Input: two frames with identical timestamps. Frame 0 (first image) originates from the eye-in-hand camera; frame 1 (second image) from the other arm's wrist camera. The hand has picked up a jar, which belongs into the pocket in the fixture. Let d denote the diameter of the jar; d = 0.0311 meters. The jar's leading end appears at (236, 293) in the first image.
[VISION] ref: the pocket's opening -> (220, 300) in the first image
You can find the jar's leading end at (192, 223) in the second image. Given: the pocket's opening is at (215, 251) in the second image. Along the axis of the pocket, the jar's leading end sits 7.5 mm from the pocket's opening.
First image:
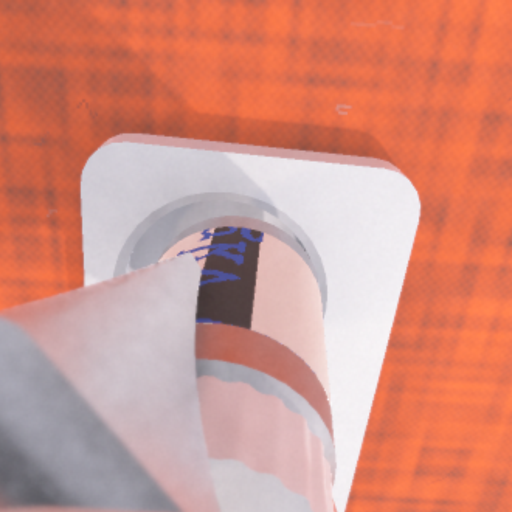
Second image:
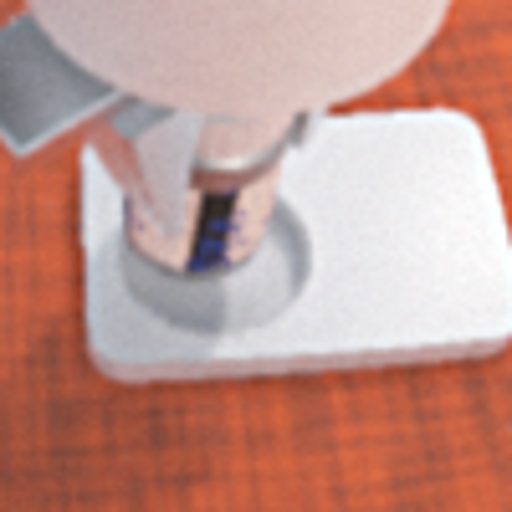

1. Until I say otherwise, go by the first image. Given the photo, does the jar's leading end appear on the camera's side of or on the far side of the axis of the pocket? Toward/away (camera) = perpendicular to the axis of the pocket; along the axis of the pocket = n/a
camera's side
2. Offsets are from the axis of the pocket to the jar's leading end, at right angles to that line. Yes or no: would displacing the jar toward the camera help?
No
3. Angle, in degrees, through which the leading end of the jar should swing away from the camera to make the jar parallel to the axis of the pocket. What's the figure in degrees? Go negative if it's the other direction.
2
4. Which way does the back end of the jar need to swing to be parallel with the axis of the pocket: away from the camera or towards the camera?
towards
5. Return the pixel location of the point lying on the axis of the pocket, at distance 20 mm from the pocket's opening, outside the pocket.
(216, 348)
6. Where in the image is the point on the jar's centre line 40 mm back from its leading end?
(213, 428)
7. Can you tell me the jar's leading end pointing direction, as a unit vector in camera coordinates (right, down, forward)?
[0.06, -0.55, 0.83]
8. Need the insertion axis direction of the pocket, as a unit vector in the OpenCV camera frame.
[0.00, -0.53, 0.85]
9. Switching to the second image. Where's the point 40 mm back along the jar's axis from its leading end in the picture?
(212, 122)
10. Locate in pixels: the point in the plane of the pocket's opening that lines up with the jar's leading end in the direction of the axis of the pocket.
(191, 241)
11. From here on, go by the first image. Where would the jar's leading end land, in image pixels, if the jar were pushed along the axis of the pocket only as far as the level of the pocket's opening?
(236, 277)
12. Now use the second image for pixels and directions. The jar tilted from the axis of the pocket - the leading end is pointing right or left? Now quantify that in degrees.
left, 3°
